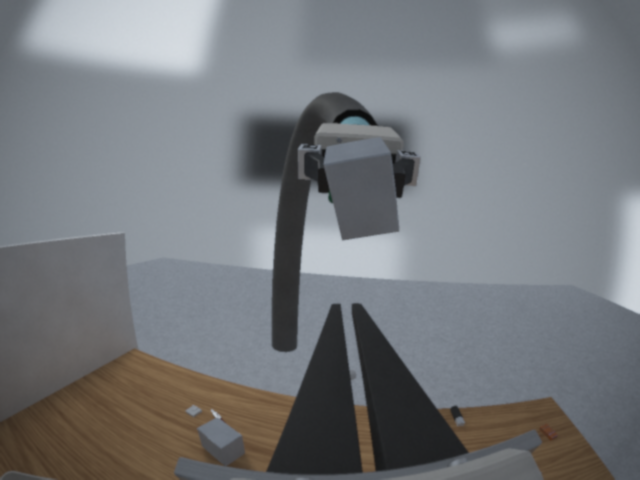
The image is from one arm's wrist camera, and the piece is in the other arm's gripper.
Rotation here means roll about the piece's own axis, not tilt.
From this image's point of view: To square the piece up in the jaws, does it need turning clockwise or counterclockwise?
Clockwise
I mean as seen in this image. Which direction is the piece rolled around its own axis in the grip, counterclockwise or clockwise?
Counterclockwise
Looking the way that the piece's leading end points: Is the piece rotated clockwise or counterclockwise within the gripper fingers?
Clockwise
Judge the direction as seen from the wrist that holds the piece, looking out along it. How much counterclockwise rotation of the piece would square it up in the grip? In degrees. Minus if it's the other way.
14.0
